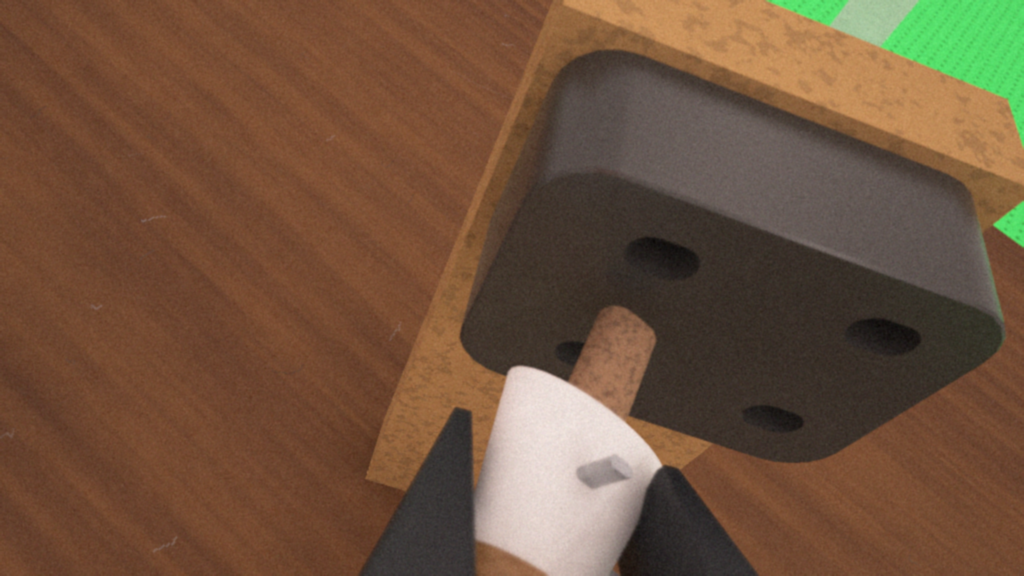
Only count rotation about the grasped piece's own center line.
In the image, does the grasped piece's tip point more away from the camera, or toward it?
away
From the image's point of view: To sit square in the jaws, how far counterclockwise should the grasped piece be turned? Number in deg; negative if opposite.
14
